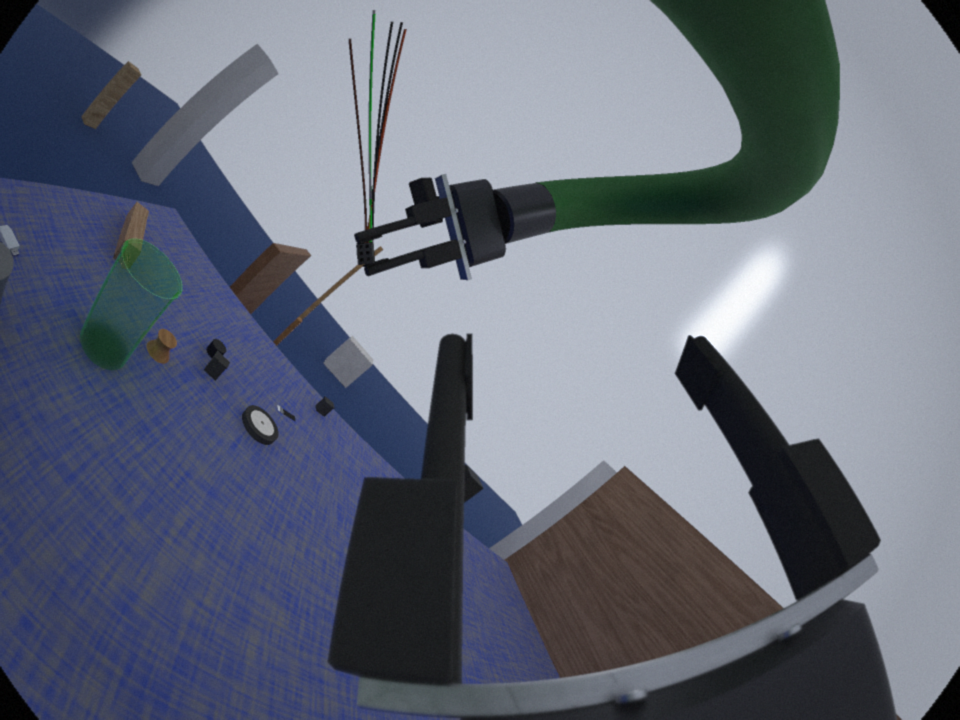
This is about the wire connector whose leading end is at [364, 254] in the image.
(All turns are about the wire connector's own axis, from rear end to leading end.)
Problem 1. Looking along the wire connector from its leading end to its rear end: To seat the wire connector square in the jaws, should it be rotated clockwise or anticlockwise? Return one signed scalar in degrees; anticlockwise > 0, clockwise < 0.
11
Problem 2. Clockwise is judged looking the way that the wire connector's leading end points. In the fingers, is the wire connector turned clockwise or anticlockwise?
anticlockwise
